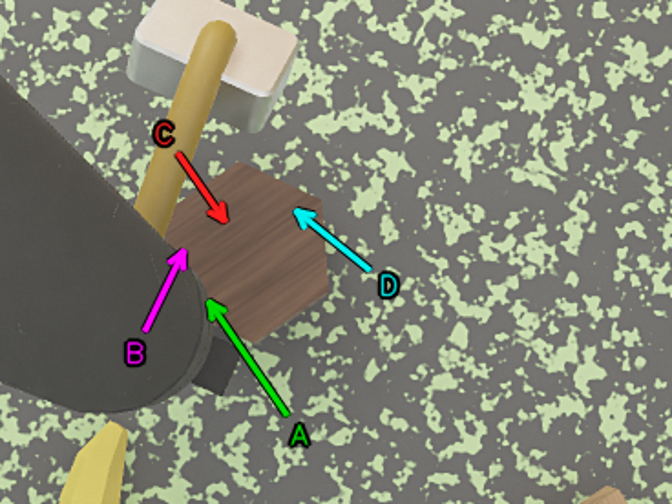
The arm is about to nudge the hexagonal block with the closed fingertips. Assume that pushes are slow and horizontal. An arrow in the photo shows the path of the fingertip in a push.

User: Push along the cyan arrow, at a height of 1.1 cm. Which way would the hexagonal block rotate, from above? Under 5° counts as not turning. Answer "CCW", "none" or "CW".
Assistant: CCW
